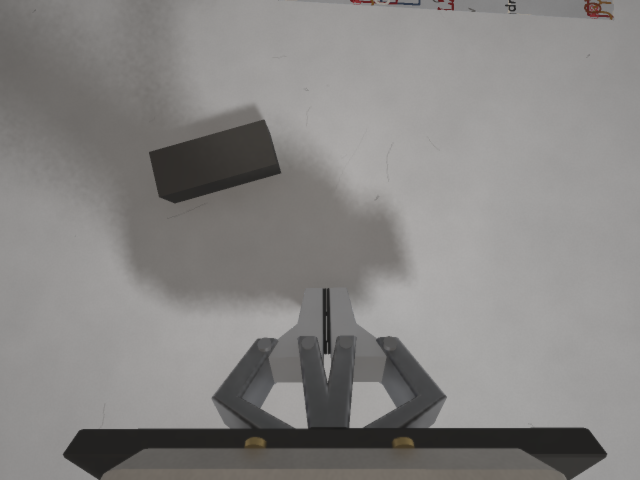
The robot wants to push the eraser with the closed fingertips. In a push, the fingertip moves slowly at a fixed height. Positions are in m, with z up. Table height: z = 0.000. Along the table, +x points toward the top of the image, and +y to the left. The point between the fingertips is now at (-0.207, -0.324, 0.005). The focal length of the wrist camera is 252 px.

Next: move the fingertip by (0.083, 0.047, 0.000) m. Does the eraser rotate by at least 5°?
Yes.
